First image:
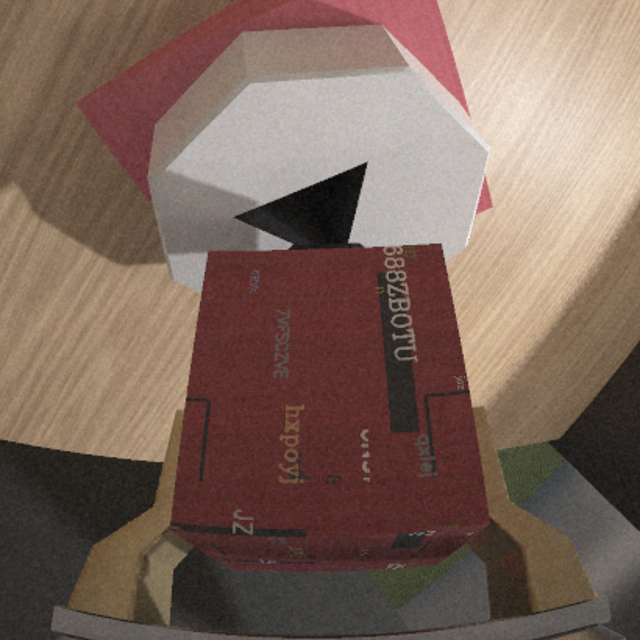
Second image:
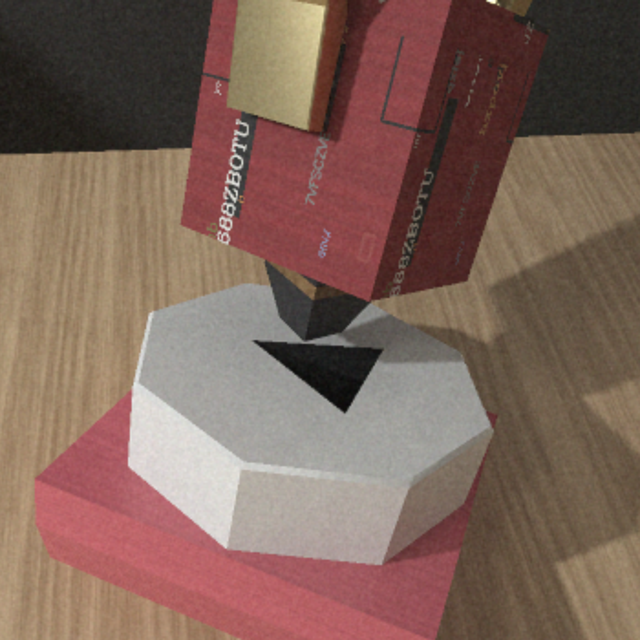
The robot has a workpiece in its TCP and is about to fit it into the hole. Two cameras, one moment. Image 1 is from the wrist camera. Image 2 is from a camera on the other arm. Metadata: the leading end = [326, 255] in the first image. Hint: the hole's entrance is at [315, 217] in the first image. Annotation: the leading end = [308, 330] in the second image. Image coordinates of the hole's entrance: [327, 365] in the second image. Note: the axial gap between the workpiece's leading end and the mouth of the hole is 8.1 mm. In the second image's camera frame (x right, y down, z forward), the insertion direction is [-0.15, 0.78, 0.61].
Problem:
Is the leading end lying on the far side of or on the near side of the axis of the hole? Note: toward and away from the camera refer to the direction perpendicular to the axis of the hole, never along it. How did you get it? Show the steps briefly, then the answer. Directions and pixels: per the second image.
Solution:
The second image: leading end at [308, 330], hole at [327, 365]
The first image: leading end at [326, 255], hole at [315, 217]
Let g be the gap along the axis, d the offset away from the second image's camera, and s the offset to the right in the second image
s ≈ -7.1 mm
In the second image it looks 8.2 mm out along the axis: 0.87 g + 0.5 d + 0.01 s = 8.2
In the first image it looks 0.7 mm across the axis (right is positive): -0.91 d - 0.41 s = 0.7
Solving: g = 8.1 mm, d = 2.4 mm
Answer: far side
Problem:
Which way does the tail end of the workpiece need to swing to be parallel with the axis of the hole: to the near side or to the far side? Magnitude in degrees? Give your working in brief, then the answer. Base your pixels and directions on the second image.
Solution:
If it were straight, the workpiece would be seen about 62° from end-on
It's seen about 72° from end-on
Its tail end leans 72 - 62 = 10° to the far side, so its leading end points to the near side
Answer: near side, 10 deg
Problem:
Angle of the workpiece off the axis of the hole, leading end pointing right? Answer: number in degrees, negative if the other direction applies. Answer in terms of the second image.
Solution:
-1
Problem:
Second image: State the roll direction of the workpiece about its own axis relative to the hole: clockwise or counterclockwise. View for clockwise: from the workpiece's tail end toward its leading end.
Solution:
clockwise
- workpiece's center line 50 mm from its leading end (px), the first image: [330, 425]
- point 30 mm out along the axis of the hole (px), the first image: [334, 301]
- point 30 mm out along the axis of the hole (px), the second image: [351, 264]
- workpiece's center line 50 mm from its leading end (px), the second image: [355, 136]
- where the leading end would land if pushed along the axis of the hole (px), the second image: [303, 355]
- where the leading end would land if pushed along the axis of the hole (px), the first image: [321, 235]
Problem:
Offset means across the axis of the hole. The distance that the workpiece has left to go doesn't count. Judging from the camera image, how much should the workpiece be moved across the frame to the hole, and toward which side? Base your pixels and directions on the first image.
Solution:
0.7 mm toward the left
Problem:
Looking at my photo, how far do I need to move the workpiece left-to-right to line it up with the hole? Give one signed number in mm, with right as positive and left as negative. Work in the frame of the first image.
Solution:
-0.7 mm
